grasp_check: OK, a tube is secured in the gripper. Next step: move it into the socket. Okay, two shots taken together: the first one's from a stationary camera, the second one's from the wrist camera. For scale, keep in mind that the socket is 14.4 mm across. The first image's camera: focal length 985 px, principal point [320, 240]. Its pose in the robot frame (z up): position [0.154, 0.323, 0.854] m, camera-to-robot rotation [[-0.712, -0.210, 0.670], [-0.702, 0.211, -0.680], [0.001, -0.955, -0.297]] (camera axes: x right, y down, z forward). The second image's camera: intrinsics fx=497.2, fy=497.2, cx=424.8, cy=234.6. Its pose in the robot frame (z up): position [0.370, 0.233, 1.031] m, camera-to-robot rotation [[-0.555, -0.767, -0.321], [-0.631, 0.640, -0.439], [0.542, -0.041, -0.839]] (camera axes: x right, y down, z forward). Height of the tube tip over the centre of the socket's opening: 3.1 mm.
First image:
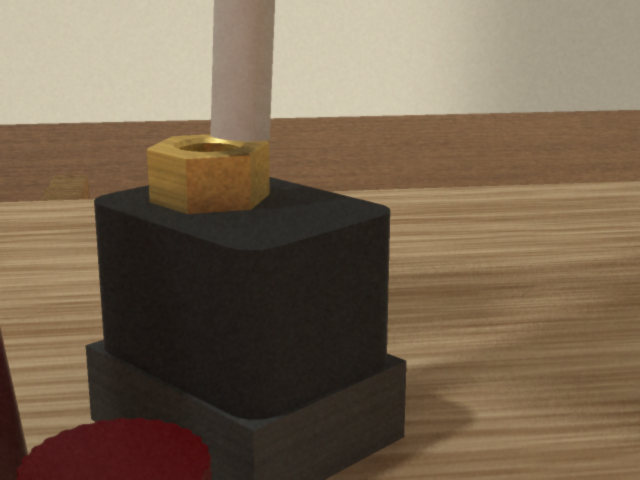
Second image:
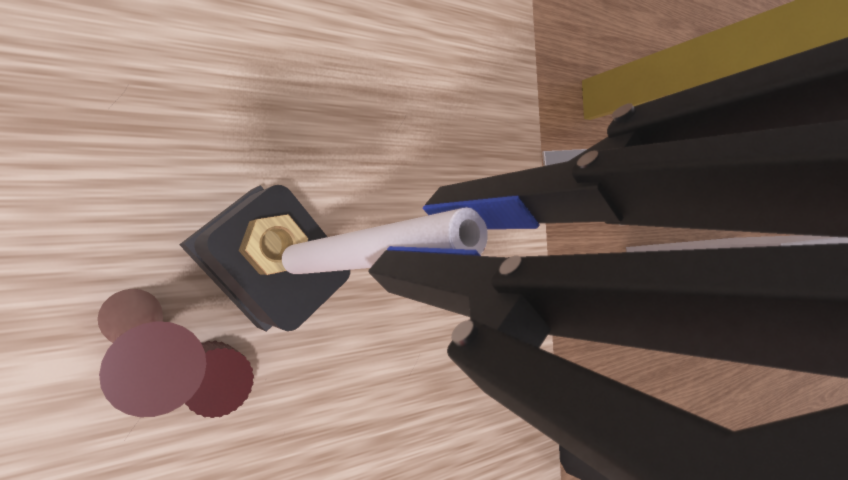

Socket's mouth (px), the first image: [208, 144]
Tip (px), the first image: [240, 136]
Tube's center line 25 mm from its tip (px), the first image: [243, 24]
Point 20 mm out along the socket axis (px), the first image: [206, 58]
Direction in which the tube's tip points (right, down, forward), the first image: [-0.05, 0.97, 0.24]
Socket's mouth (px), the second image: [278, 244]
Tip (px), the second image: [296, 259]
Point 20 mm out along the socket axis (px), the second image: [292, 243]
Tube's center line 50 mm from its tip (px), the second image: [347, 251]
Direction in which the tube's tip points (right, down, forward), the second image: [-0.59, 0.10, 0.80]
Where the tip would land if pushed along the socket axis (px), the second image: [294, 259]
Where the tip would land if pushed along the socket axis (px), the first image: [240, 150]
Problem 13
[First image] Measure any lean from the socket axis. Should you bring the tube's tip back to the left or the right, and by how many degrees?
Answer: The right, 3°
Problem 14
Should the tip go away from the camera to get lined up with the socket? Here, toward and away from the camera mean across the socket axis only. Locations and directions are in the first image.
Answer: Yes
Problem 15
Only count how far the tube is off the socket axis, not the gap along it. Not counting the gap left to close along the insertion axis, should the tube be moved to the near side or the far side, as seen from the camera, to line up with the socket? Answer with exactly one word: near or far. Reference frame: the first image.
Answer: far
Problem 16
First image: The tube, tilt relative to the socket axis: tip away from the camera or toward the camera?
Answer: Toward
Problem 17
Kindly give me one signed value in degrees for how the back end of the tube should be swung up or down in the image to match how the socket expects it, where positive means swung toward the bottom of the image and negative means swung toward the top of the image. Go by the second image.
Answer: +3°
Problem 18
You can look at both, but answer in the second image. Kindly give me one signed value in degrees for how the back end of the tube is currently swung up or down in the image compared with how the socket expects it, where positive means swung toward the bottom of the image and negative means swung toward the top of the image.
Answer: -3°
